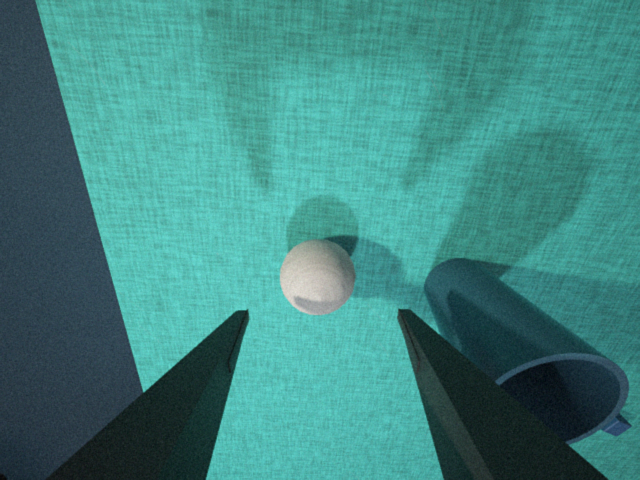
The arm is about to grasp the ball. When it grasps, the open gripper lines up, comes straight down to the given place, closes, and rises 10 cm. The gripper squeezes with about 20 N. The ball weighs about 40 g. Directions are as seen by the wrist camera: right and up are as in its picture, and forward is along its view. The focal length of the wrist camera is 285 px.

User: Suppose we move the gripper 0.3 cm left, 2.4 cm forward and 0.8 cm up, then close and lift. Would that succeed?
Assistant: No

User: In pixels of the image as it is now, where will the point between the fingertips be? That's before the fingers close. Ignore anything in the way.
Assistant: [317, 290]

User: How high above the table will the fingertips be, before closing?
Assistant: 4.4 cm
